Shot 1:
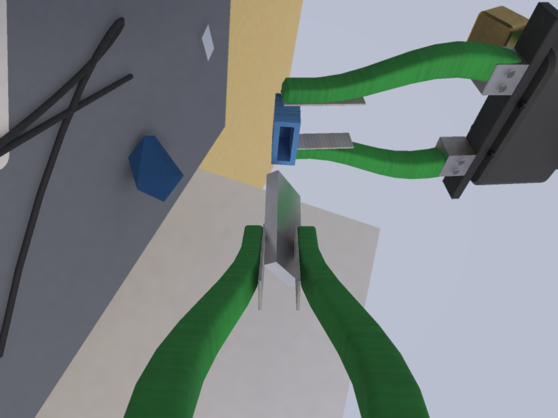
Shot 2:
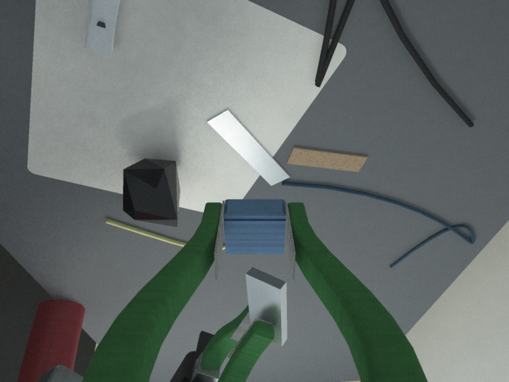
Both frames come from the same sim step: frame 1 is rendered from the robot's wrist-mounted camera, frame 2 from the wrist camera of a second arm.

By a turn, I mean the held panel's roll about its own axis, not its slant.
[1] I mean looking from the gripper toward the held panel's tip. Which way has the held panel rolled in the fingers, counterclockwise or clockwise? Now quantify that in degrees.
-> Counterclockwise, 30°

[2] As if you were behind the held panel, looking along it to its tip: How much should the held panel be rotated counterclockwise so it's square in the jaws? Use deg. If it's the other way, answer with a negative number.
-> -30

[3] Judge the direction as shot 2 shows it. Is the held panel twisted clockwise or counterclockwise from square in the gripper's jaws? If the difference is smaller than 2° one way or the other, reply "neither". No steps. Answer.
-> Clockwise

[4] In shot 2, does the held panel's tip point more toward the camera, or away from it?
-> Toward
